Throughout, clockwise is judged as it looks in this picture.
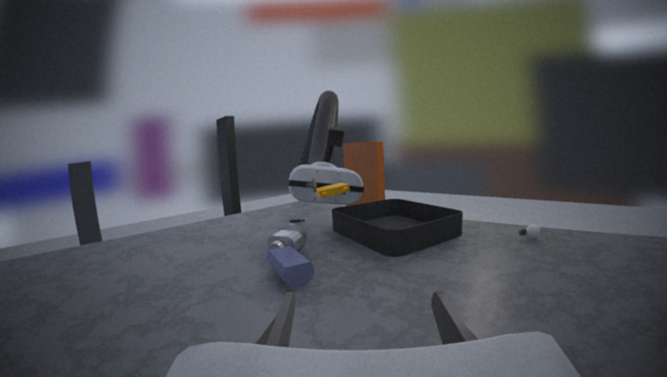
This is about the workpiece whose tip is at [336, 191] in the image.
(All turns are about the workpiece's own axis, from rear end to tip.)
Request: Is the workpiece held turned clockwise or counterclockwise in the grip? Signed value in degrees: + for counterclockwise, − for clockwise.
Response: +18

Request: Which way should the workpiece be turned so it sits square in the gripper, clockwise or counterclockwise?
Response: clockwise
